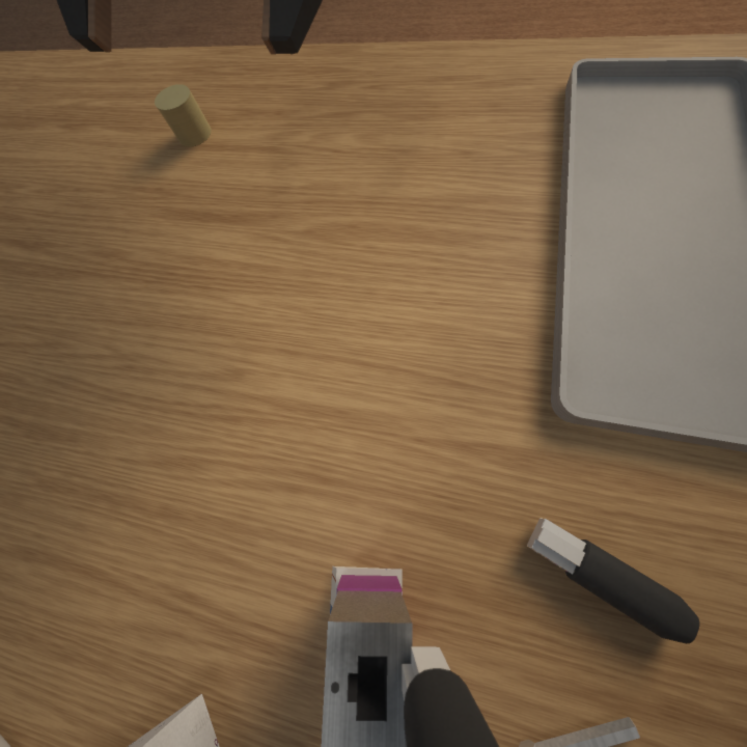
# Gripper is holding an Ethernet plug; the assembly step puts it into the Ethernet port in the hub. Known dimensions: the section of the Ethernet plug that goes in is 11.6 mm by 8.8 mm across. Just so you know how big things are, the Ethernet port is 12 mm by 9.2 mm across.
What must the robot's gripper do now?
Move the Ethernet plug 12.6 mm left. Then push it straight in.

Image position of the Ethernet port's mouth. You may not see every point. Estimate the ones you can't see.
(372,687)

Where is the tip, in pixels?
(425,677)

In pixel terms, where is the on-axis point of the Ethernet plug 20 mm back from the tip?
(443,731)

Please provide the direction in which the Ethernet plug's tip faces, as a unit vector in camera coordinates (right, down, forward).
[-0.02, 0.34, 0.94]

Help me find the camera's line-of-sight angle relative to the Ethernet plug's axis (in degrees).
22 deg

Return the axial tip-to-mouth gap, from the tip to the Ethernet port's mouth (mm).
1.5 mm

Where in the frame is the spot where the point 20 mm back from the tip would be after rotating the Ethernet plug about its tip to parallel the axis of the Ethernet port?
(443,731)

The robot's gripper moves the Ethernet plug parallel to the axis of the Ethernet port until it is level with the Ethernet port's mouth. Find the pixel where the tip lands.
(424,673)
